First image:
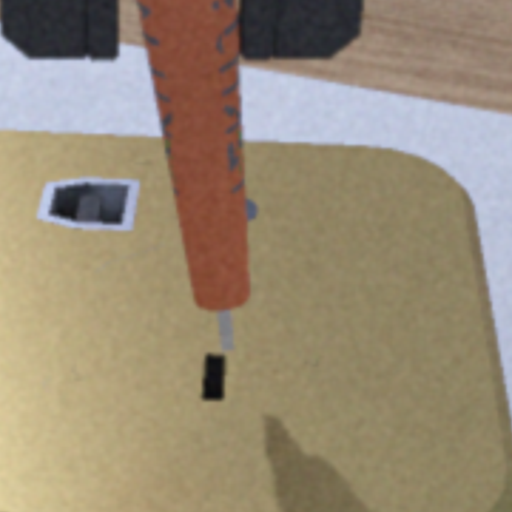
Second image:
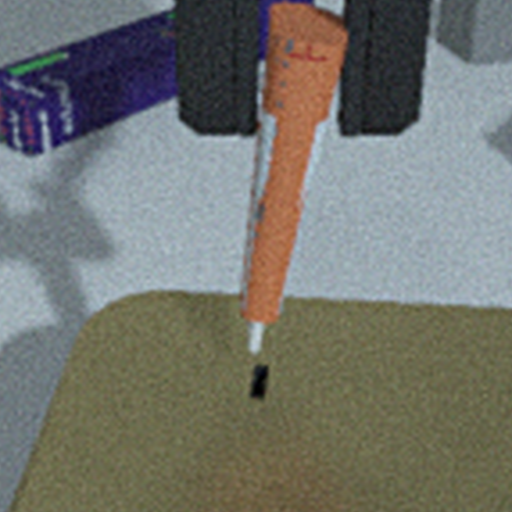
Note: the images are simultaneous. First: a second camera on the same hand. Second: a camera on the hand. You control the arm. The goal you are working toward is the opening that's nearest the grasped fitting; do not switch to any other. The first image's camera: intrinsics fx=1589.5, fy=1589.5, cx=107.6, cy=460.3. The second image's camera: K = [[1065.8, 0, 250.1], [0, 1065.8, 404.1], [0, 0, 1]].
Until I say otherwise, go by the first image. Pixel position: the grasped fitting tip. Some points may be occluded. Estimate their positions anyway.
(226, 329)

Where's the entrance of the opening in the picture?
(214, 376)

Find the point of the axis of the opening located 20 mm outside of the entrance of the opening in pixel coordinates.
(224, 175)

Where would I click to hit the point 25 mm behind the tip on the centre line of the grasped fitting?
(194, 64)

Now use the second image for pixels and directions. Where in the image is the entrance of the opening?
(259, 381)

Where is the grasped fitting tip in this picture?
(253, 338)

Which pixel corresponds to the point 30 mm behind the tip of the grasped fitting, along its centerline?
(293, 106)

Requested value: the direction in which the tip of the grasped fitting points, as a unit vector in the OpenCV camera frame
[-0.14, 0.80, 0.58]

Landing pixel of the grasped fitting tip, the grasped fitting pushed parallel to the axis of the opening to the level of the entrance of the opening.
(253, 376)

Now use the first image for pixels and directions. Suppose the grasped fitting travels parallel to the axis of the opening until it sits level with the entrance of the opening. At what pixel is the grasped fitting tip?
(223, 384)

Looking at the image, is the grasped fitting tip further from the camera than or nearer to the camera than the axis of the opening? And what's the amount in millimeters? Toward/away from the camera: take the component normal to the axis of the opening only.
Nearer, 1 mm

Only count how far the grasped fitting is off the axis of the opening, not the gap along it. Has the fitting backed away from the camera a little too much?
No

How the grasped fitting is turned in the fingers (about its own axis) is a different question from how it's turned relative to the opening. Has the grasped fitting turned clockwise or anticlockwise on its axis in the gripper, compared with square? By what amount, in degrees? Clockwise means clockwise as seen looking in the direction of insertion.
0°

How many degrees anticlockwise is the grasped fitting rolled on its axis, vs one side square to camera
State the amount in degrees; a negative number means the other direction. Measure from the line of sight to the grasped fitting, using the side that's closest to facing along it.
-1

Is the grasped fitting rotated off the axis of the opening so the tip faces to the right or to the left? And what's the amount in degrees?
Right, 8°

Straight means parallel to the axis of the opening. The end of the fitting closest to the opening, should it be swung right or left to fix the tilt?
It should be swung left.

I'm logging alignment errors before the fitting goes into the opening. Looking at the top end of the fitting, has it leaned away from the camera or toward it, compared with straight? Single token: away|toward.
toward
